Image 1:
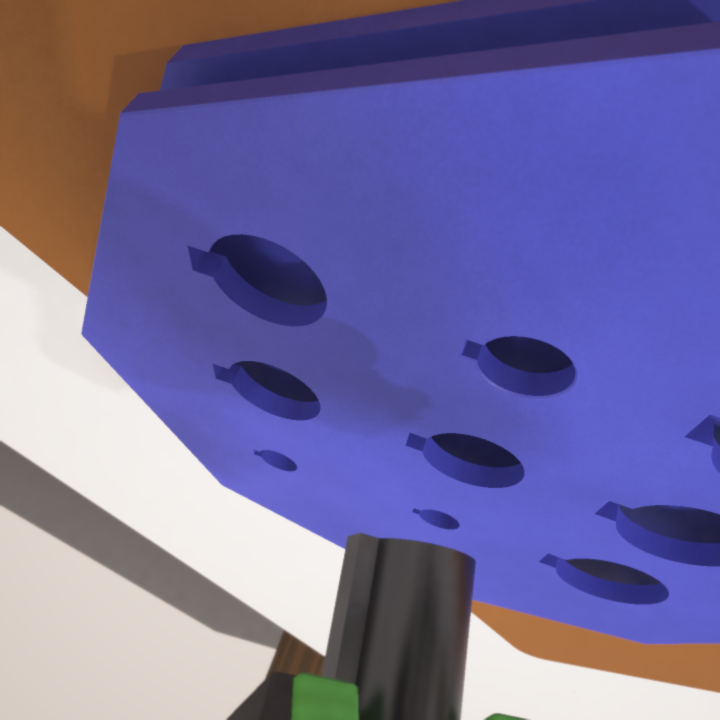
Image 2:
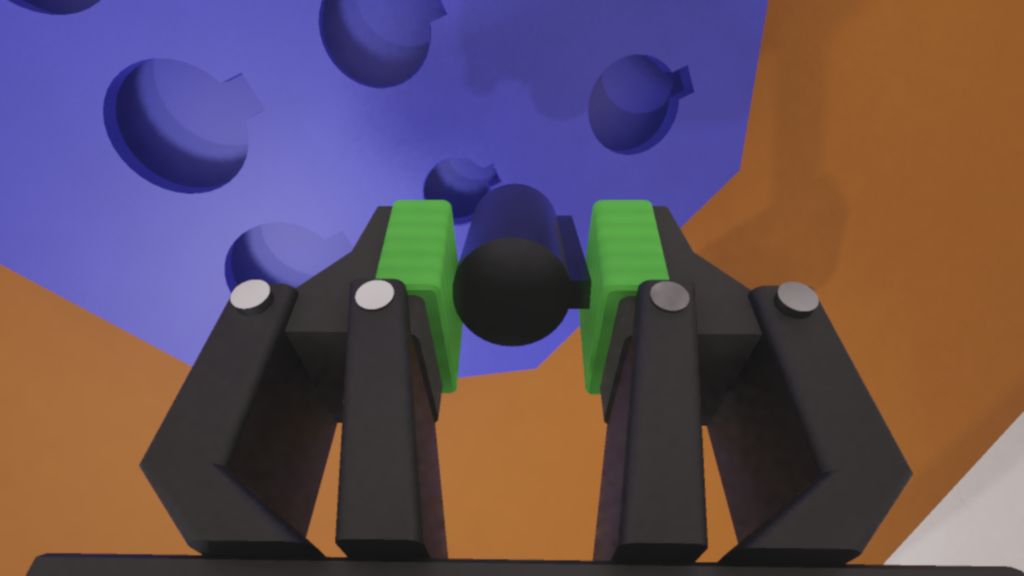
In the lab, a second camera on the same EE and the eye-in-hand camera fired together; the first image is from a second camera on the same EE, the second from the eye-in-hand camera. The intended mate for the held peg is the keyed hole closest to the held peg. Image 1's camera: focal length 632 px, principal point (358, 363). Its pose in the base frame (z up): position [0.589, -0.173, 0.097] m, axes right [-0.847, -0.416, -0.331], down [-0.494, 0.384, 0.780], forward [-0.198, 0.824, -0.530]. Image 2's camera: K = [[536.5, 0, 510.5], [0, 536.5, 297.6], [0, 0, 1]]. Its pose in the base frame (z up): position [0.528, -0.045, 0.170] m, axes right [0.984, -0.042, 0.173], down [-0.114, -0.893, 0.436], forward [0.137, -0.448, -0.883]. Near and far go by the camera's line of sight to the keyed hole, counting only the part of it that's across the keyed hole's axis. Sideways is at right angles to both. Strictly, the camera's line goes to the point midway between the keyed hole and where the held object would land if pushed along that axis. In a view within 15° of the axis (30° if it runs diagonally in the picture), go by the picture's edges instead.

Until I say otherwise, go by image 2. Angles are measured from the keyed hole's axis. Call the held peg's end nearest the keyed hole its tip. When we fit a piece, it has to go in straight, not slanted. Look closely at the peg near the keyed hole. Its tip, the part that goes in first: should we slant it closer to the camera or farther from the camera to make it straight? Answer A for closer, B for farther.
A
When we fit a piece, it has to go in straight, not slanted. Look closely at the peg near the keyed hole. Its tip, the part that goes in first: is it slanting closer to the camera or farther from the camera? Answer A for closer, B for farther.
B
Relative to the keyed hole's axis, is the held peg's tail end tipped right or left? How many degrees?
Left, 10 deg
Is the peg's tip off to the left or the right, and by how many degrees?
The right, 10°
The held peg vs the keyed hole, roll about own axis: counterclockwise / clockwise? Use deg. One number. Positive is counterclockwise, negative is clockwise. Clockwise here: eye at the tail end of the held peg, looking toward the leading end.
-24
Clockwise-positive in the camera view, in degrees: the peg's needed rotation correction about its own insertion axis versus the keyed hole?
-24°
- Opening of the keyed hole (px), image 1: (524, 369)
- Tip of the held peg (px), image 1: (419, 553)
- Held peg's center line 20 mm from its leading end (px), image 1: (400, 692)
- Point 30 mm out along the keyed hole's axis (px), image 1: (490, 508)
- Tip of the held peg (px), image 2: (514, 226)
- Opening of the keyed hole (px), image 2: (457, 192)
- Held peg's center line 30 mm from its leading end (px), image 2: (512, 281)
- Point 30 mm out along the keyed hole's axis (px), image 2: (468, 226)
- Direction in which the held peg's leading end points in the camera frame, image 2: [0.02, -0.41, 0.91]
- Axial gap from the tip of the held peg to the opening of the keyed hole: 41.6 mm
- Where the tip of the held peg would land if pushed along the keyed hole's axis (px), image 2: (487, 178)
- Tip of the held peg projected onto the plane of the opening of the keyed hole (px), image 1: (478, 353)
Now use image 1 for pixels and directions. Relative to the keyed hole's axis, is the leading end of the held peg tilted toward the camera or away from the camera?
Toward
